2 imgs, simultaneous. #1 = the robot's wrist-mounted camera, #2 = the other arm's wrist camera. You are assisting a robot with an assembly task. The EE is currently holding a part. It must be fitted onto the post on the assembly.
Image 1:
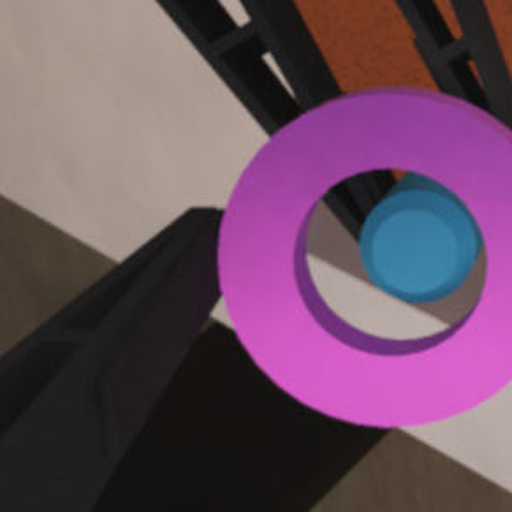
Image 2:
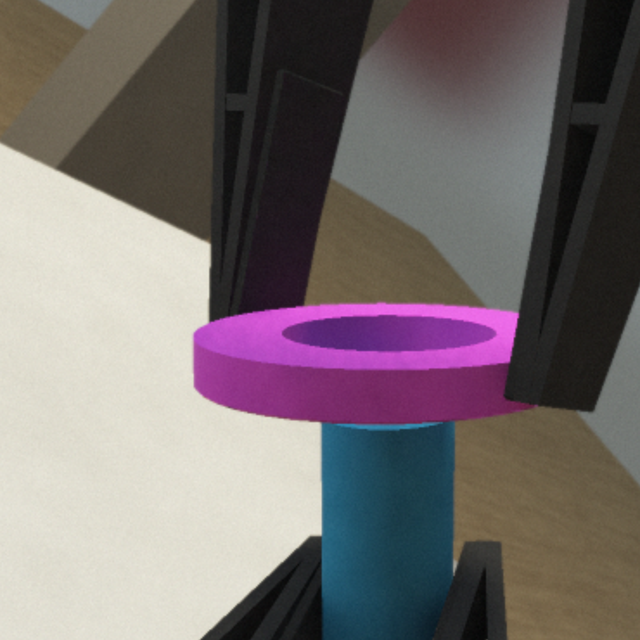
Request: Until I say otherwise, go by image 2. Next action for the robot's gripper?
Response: It's lined up and straight, so push it straight on.
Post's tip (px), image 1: x=414, y=251
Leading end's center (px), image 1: x=400, y=249
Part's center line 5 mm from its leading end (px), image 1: x=390, y=263
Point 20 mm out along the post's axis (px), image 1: x=374, y=312
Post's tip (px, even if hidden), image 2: x=388, y=395
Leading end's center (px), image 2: x=391, y=379
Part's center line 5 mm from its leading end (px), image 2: x=391, y=332
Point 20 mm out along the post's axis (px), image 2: x=389, y=206
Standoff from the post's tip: 2.1 mm
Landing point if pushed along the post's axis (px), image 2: x=391, y=399
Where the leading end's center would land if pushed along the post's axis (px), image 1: x=404, y=244
